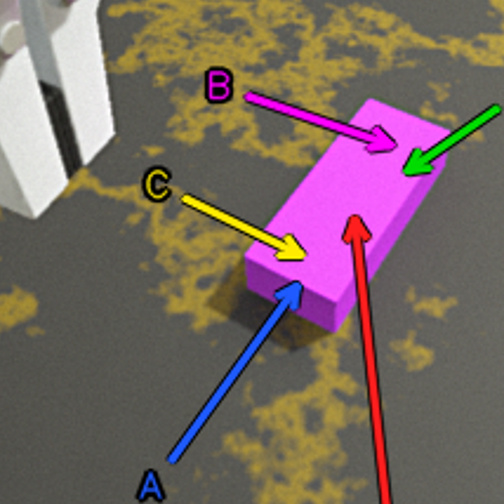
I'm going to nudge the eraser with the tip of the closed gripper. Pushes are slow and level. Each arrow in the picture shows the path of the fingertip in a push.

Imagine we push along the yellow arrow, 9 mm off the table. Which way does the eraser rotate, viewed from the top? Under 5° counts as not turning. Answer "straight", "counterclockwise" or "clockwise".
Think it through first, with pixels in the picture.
The push goes from (185, 198) to (300, 254).
In the picture, it goes mostly right.
The center of mass is at (353, 206). Projected to the push's height, it's at (354, 201).
The push's line passes below the center of mass.
Pushing right, below the center of mass, turns it counterclockwise.
Answer: counterclockwise
